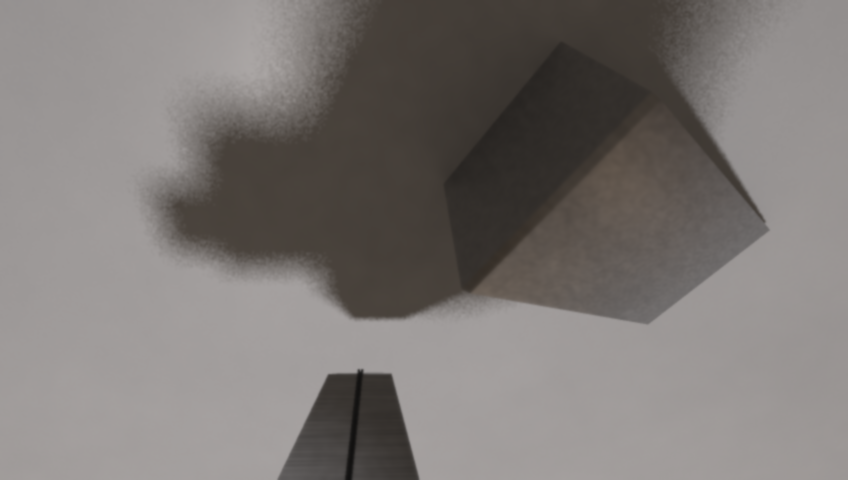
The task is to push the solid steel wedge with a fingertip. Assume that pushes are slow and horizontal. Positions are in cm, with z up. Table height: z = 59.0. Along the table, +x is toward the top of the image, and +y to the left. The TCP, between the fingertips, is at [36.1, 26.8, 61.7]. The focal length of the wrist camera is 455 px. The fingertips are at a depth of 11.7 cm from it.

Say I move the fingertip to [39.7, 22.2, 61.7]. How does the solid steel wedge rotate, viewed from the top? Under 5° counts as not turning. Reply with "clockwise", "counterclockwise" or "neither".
neither
